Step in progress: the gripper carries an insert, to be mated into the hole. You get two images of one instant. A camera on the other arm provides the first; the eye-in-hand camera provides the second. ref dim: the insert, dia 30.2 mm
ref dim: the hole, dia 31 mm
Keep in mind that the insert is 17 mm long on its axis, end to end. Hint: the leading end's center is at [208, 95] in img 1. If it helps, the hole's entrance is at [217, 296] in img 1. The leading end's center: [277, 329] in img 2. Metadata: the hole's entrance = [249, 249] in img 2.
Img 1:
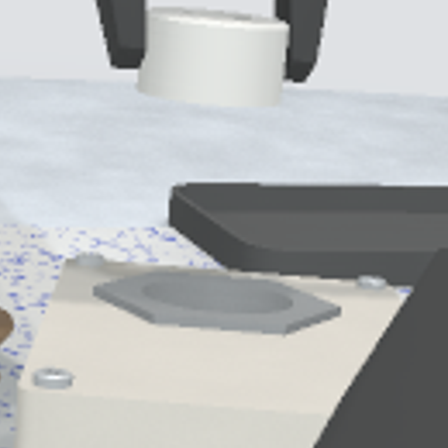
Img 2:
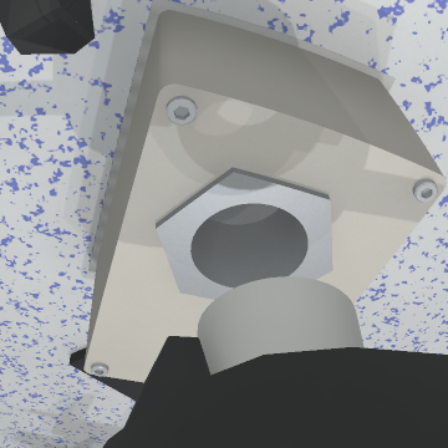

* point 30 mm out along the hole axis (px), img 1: [231, 149]
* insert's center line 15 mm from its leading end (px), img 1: [216, 24]
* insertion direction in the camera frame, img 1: [-0.10, 0.96, 0.24]
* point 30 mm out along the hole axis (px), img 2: [262, 343]
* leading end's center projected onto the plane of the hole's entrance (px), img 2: [254, 197]
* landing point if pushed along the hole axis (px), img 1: [191, 278]

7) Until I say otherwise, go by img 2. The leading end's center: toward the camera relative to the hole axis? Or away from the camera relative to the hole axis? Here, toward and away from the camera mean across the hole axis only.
toward

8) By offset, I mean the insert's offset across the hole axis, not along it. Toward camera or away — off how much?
17.0 mm toward the camera.

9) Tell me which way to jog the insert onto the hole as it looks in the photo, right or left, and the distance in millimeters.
Left, 3.5 millimeters

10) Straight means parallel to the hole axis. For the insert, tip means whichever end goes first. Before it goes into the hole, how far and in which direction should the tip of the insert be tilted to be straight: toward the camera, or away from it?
2° away from the camera

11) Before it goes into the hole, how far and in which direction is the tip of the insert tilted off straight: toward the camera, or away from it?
2° toward the camera

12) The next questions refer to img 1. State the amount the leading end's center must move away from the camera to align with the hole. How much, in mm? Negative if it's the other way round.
-16.4
